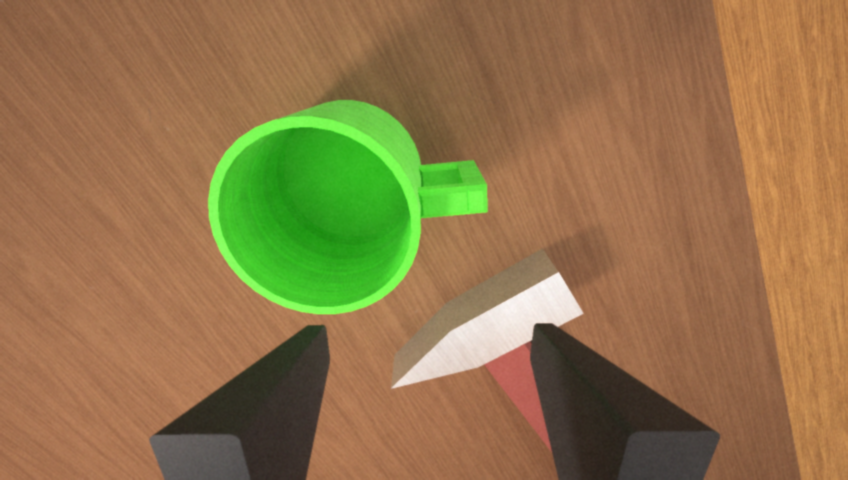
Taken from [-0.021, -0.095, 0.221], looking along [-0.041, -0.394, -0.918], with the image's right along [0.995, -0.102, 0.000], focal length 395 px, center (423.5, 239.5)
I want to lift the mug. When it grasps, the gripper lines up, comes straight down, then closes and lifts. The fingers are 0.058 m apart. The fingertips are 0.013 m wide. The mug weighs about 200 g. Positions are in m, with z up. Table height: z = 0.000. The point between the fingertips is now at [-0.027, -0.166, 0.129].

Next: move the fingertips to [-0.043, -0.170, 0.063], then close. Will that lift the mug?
Yes
